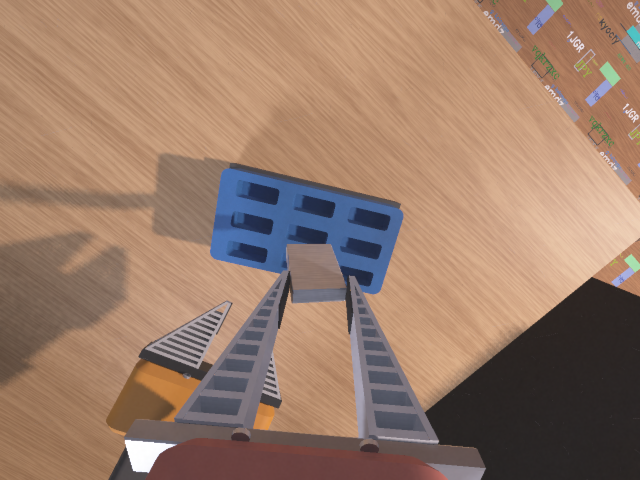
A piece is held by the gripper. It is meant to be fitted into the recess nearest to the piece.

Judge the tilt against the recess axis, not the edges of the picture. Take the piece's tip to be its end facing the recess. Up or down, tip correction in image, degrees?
Down 17°

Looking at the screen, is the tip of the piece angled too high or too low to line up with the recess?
Too high

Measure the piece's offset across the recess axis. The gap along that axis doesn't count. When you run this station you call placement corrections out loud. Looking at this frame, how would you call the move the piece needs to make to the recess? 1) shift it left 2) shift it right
1

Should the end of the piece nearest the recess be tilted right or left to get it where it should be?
right

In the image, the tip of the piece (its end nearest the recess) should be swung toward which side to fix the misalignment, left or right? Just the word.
right

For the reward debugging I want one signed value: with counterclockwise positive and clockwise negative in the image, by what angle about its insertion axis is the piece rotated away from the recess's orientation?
9°
